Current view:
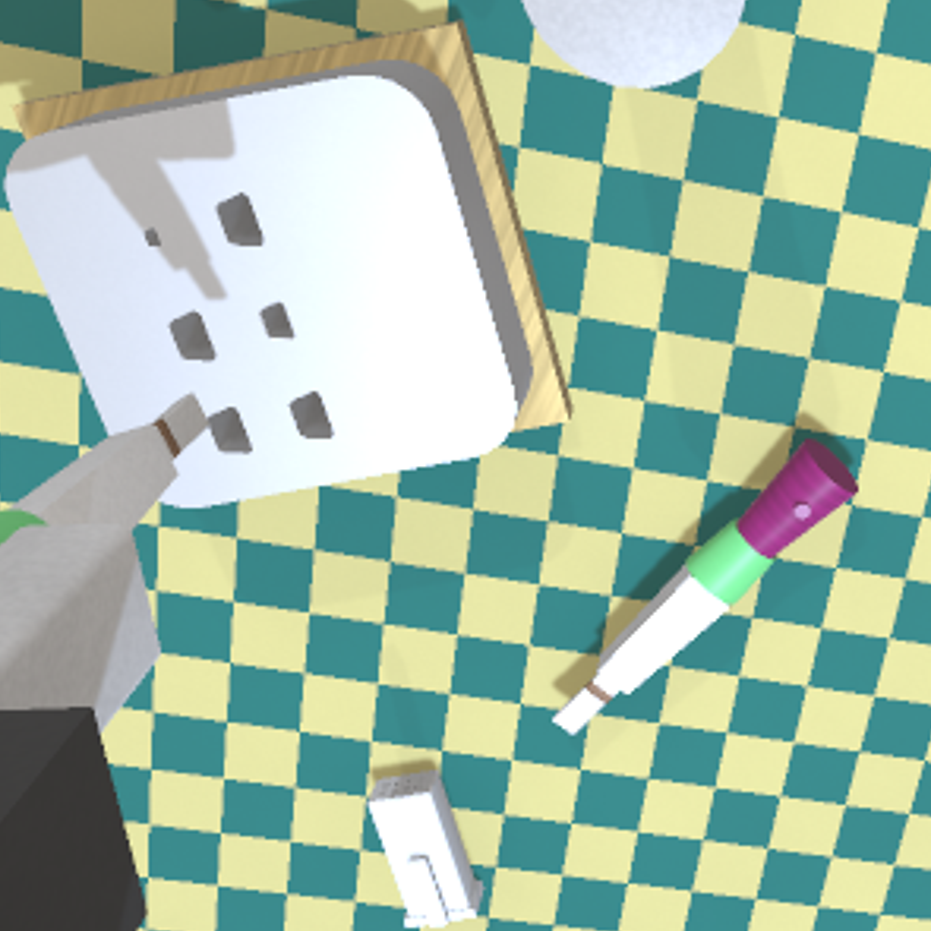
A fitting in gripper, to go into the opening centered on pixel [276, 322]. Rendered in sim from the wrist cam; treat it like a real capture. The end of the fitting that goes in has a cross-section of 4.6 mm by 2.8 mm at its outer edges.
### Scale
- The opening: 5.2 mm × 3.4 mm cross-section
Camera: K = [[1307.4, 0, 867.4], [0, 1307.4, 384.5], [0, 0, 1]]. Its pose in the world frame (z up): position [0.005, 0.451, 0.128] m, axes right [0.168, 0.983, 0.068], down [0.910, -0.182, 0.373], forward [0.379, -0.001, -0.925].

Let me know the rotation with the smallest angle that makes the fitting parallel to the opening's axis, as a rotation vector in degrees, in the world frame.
[0, 1, 0]
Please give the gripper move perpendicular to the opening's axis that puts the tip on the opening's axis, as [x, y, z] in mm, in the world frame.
[-3.4, 4.1, 0.0]
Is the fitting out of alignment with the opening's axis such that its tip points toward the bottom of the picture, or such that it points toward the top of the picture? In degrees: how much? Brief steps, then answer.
Tip at (191, 411)
20 mm back along its center line: (114, 482)
If it were straight, that would be at (115, 484)
The difference has a component of 1.5 px toward the top of the picture
At about 8.56 px/mm, that's 1.5 / 8.56 = 0.2 mm
Its tail end leans asin(0.2 / 20) = 1° that way, so its tip points toward the bottom of the picture
Answer: 1° down
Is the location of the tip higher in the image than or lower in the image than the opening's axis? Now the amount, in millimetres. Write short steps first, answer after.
Tip at (191, 411), opening at (276, 322)
Gap along the axis ≈ 21.2 mm
Pushed straight in, it lands at (255, 351)
Its miss has a component of 28.3 px toward the bottom of the picture
Scale that way ≈ 7.0 px/mm
Offset = 28.3 / 7.0 = 4.0 mm
Answer: 4.0 mm lower
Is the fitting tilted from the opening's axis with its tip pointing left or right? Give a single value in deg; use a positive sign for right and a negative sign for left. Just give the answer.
0
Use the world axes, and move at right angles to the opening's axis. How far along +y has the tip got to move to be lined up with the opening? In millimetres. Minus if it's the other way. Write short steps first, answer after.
Move right ≈ 3.5 mm, along [0.17, 0.99, 0.00]
Move toward the bottom of the picture ≈ -4.0 mm, along [0.99, -0.17, 0.00]
y: 3.5 × 0.99 + -4.0 × -0.17 = 4.1 mm
Answer: +4.1
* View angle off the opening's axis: 28°
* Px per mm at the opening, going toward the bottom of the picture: 7.0
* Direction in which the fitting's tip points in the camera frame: [-0.07, -0.36, 0.93]
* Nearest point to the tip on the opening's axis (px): (214, 380)
